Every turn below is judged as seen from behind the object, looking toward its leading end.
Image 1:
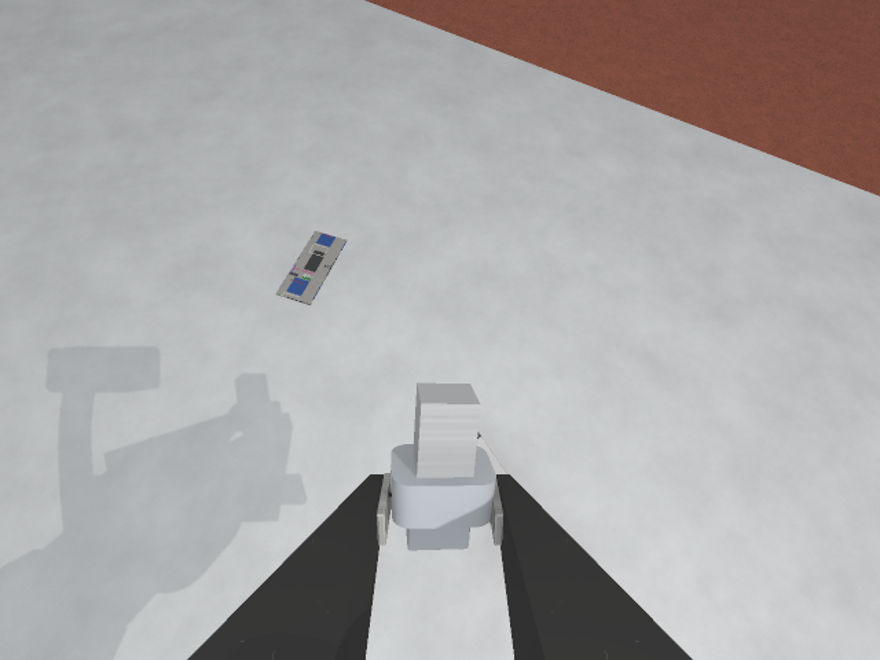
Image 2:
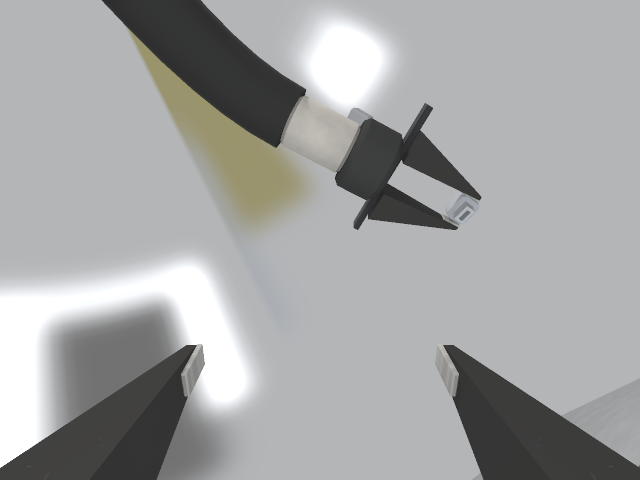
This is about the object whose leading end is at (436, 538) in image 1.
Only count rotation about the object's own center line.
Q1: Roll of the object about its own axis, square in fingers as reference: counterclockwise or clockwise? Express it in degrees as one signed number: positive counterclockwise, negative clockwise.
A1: 6.9
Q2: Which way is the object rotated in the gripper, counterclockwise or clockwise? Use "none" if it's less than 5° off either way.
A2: counterclockwise
